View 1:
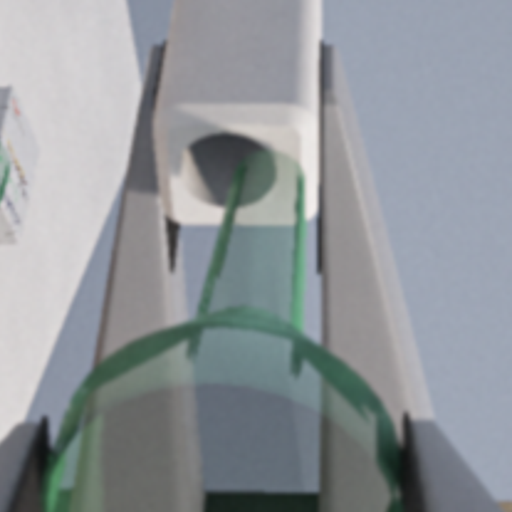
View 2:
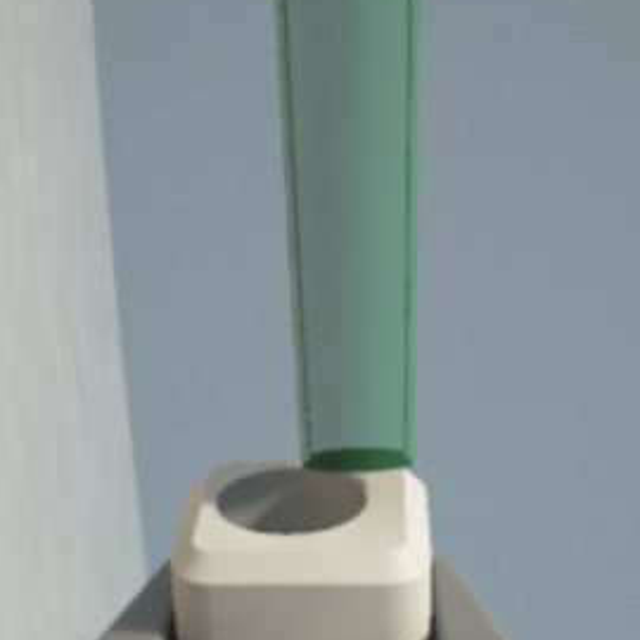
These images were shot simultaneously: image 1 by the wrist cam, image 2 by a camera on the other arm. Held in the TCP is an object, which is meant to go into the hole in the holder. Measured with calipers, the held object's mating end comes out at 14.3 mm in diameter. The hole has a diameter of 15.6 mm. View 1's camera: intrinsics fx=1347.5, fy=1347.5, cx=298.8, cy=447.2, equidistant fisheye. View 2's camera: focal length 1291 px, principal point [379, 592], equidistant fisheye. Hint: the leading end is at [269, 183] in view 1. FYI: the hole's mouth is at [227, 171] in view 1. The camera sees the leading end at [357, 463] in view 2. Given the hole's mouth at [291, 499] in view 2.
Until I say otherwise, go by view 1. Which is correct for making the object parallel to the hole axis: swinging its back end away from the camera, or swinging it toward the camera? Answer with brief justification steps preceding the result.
If it were straight, the object would be seen about 41° from end-on
It's seen about 26° from end-on
Its back end leans 41 - 26 = 15° toward the camera, so its leading end points away from the camera
So: Away
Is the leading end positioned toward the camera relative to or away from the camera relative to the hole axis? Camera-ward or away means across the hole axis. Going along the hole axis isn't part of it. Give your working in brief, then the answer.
View 1: leading end at [269, 183], hole at [227, 171]
View 2: leading end at [357, 463], hole at [291, 499]
Let g be the gap along the axis, d the offset away from view 1's camera, and s the offset to the right in view 1
s ≈ 6.7 mm
In view 1 it looks 1.2 mm out along the axis: 0.65 g + 0.76 d - 0.02 s = 1.2
In view 2 it looks 3.5 mm out along the axis: 0.9 g - 0.43 d - 0.07 s = 3.5
Solving: g = 3.7 mm, d = -1.4 mm
So: Toward
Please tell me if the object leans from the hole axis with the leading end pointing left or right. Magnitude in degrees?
Right, 3°
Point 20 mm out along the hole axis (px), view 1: [219, 259]
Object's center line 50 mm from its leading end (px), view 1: [244, 361]
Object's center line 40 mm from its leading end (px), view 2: [348, 64]
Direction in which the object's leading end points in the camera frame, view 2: [0.02, 0.96, 0.26]
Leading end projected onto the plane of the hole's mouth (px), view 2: [358, 496]
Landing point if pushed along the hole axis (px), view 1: [270, 167]
